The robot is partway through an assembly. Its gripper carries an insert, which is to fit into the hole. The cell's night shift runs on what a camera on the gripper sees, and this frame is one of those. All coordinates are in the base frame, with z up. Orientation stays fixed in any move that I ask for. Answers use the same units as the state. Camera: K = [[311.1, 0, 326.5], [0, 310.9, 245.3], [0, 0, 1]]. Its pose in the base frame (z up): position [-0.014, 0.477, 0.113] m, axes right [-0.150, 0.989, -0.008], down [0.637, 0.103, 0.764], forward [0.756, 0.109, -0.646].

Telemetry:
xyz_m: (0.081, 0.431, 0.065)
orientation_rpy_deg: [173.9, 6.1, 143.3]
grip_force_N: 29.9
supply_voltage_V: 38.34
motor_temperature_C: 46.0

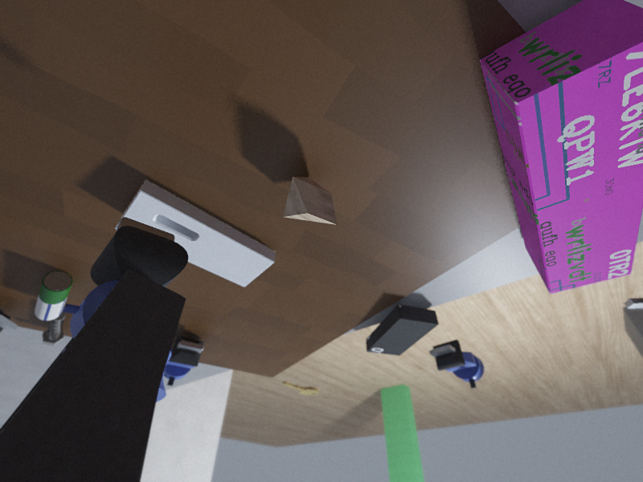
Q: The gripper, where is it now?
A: (0.081, 0.431, 0.065)
